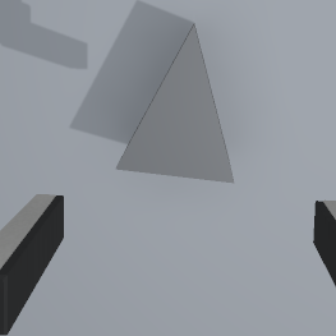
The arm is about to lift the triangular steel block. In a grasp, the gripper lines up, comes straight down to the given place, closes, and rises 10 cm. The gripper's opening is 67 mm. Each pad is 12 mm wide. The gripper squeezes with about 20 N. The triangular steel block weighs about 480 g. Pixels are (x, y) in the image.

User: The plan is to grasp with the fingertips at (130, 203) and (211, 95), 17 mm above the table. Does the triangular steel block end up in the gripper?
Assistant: No
